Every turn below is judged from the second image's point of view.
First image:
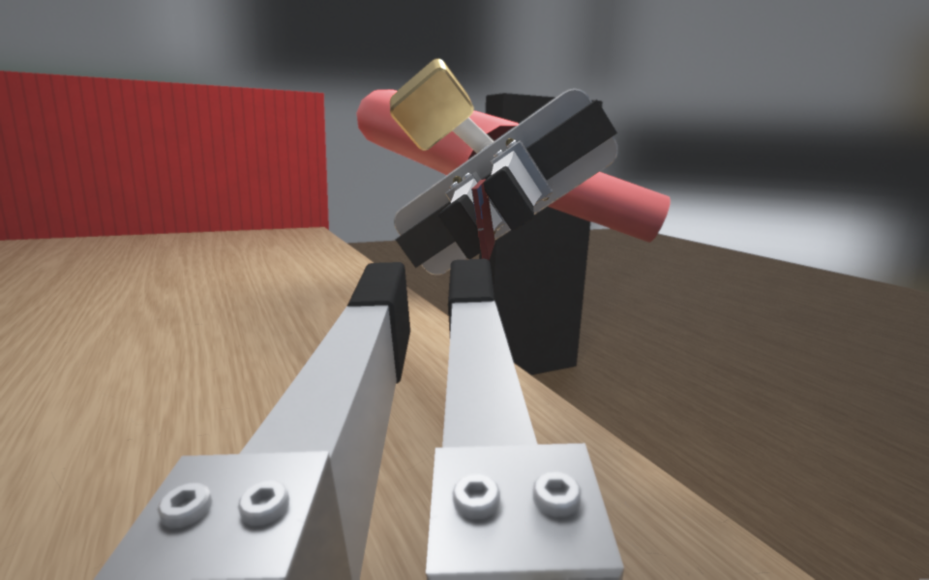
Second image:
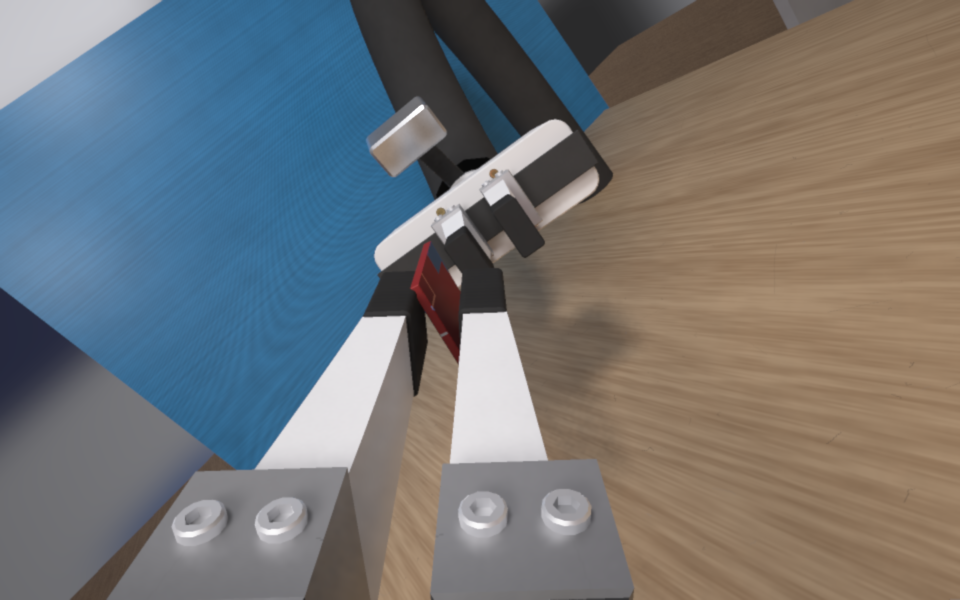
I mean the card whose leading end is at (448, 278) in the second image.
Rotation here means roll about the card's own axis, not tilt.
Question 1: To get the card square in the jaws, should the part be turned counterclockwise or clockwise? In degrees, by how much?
Clockwise, 26 deg
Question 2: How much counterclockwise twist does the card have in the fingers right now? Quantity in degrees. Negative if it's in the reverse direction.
+26
